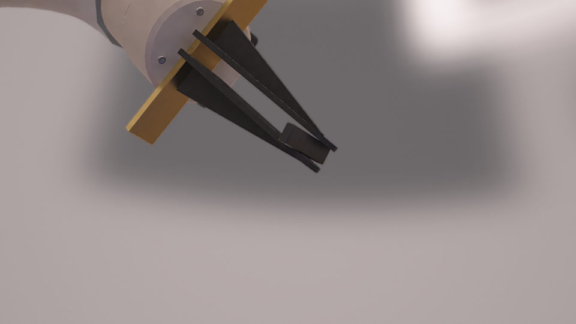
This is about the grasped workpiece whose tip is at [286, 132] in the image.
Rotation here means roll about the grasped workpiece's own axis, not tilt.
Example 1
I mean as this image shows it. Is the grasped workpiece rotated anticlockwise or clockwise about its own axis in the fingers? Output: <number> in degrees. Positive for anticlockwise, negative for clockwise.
13
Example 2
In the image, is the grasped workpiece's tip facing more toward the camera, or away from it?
Toward
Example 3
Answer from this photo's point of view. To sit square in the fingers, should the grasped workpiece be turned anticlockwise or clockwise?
Clockwise
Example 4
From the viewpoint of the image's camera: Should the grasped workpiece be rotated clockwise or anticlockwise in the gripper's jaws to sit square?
Clockwise
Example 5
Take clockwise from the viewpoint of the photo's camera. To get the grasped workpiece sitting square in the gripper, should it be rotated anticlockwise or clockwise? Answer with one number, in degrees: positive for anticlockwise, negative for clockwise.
-13
